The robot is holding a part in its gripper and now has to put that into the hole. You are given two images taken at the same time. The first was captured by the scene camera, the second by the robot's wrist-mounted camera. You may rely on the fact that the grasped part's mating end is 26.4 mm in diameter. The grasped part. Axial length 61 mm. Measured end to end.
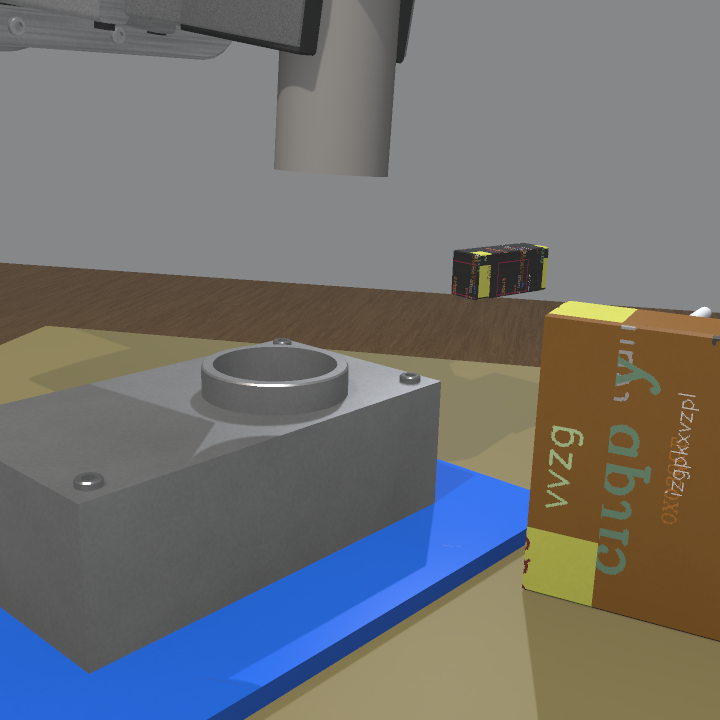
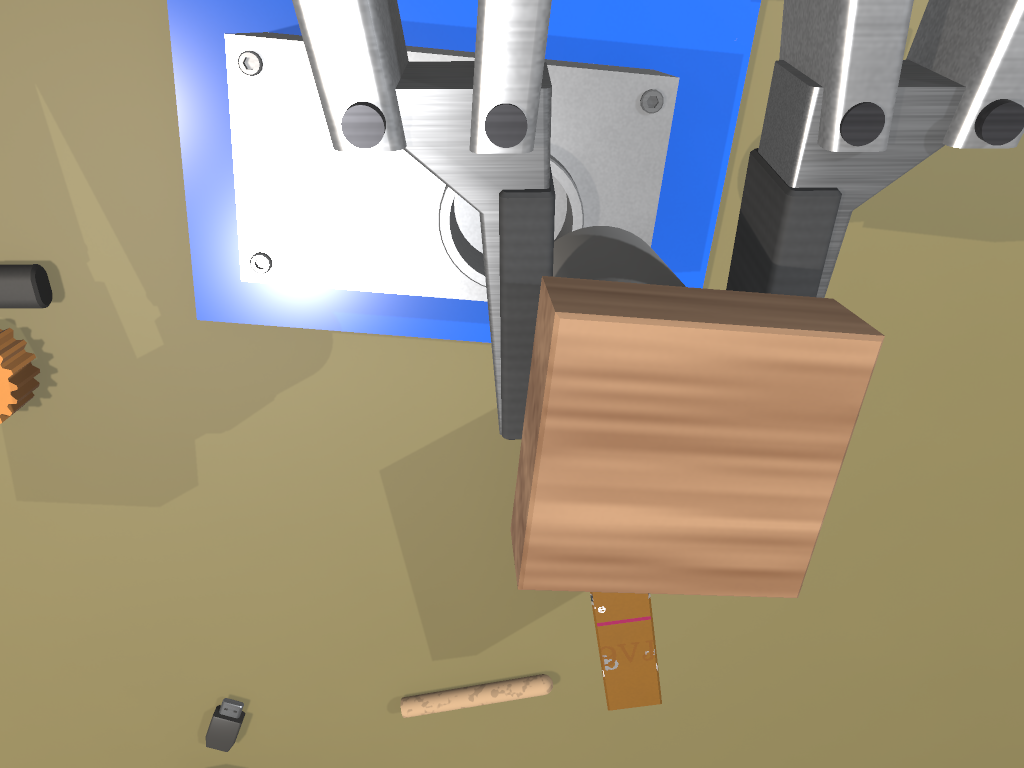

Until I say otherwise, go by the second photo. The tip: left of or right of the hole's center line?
Right

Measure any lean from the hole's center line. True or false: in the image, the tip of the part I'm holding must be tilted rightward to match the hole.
True

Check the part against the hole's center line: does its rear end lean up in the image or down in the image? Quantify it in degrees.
0°

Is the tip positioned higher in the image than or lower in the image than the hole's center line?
Lower

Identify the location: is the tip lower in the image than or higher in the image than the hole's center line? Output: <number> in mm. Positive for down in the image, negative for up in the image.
3.4
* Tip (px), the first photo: (330, 172)
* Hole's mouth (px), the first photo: (275, 363)
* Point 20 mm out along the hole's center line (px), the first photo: (275, 278)
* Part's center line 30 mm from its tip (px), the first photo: (338, 36)
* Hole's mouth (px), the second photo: (511, 222)
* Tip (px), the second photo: (596, 296)
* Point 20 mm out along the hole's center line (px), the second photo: (512, 245)
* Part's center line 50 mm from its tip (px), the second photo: (665, 424)
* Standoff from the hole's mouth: 43.2 mm
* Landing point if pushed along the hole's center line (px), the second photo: (576, 236)
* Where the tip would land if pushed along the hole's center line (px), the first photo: (327, 352)

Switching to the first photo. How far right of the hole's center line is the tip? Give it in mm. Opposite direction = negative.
12.5

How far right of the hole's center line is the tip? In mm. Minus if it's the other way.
12.5

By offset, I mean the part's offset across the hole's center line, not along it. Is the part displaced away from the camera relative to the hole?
Yes

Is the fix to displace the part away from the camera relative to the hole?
No

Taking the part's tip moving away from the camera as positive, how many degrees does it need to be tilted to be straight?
3°
